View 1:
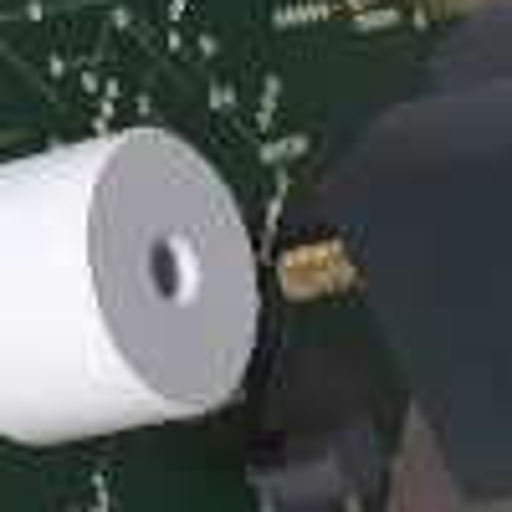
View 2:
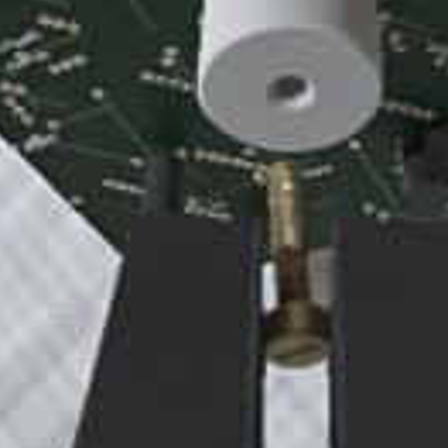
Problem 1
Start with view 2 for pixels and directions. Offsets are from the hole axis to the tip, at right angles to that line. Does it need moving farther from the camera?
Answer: No.

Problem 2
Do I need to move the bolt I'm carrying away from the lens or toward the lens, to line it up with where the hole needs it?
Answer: I need to move it toward the lens.

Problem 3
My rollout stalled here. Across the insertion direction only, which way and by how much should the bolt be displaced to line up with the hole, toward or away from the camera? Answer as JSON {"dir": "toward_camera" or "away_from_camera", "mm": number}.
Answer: {"dir": "toward_camera", "mm": 2.0}

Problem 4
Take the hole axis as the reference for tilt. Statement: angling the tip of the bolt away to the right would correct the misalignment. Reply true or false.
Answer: true

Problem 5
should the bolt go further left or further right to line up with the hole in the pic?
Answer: further right

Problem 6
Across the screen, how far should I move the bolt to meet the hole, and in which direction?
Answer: 0.6 mm to the right

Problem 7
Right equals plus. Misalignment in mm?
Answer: -0.6 mm
